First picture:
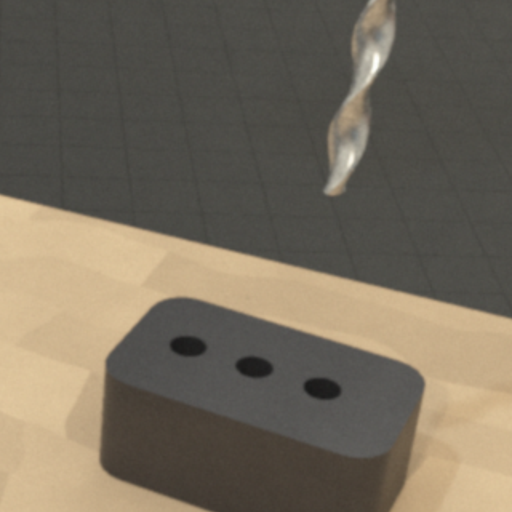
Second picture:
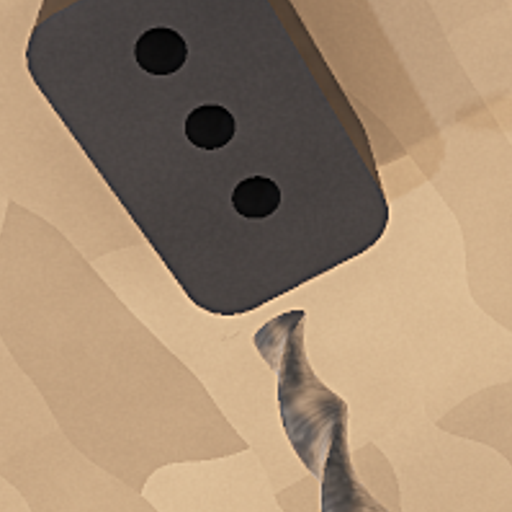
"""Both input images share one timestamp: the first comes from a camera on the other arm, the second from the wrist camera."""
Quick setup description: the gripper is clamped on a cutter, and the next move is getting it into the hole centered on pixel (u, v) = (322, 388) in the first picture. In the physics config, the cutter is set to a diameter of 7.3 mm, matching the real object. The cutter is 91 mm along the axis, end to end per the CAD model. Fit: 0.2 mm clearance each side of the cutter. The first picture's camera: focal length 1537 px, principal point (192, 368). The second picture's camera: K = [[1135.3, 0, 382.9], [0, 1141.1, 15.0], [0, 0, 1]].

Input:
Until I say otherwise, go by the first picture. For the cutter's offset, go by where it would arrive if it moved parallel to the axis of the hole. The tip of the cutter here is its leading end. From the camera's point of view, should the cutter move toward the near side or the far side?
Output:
Toward the near side.
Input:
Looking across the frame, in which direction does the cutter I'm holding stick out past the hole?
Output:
To the left.
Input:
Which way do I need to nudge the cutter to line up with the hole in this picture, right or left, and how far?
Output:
Right, 4 mm
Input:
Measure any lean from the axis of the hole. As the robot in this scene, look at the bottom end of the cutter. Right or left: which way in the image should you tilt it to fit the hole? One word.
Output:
right
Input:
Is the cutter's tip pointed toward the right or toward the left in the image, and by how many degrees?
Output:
Toward the left, 5.1°
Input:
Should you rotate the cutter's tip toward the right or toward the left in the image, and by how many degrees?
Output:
Toward the right, 5.1°
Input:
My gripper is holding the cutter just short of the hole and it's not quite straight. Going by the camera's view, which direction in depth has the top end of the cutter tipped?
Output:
Away from the camera
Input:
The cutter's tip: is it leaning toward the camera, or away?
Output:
toward
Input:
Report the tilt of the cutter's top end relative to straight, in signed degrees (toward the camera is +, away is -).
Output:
-8.4°
